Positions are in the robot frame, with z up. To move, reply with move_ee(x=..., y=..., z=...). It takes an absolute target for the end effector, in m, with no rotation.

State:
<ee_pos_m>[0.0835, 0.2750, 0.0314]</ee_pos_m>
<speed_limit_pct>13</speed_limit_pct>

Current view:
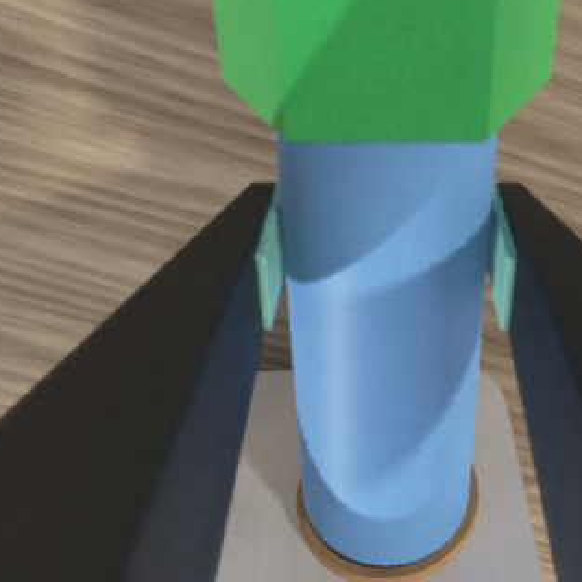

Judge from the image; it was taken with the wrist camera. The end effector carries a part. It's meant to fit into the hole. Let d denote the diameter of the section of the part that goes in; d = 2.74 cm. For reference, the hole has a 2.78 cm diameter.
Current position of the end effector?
[0.0835, 0.2750, 0.0314]
